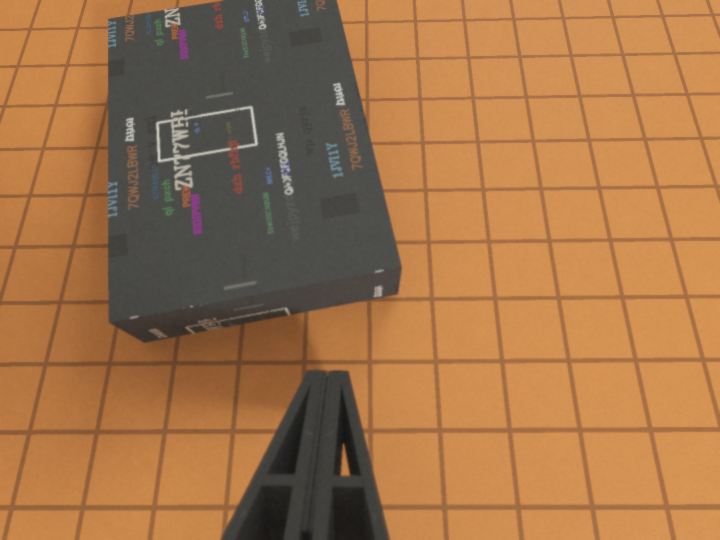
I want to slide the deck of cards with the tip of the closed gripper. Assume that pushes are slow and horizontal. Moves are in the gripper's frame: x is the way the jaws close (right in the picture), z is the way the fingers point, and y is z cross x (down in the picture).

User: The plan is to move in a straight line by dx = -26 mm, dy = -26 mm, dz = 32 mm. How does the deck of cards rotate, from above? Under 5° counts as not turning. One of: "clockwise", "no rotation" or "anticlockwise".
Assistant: clockwise
